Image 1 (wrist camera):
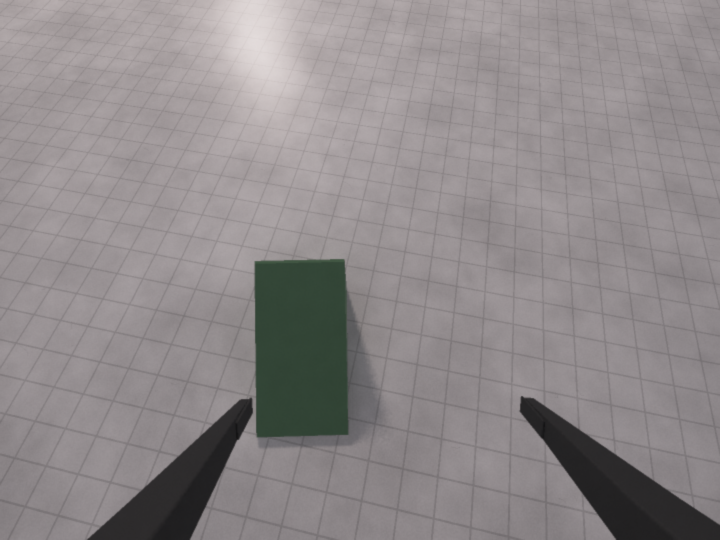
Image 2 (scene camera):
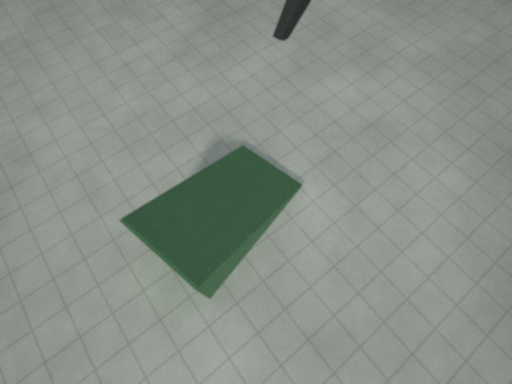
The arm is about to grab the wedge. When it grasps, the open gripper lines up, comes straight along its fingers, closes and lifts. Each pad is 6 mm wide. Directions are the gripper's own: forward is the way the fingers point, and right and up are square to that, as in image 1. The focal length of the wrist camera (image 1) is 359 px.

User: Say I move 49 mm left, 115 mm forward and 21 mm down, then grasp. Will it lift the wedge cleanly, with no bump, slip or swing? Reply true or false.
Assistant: true

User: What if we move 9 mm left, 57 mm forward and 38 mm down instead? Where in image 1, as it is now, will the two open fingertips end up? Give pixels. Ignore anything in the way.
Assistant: (271, 414) and (450, 413)

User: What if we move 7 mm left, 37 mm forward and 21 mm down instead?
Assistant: (262, 404) and (465, 403)

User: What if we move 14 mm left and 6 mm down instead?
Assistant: (214, 421) and (480, 419)
